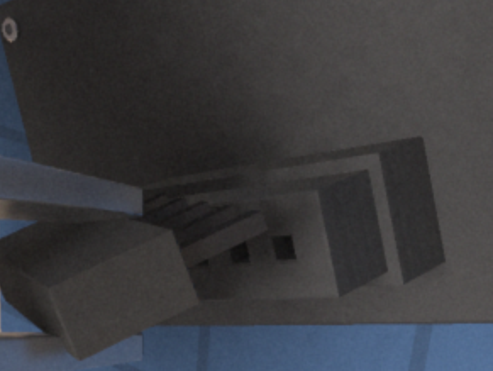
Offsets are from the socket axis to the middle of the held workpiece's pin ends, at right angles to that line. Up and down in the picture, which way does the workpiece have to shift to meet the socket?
Down

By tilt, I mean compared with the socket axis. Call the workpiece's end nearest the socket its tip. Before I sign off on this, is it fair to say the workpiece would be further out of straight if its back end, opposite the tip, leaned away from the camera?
Yes

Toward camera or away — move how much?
14.0 mm away from the camera.

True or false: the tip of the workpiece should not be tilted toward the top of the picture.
True

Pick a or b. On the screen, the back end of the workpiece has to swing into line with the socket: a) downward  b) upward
b
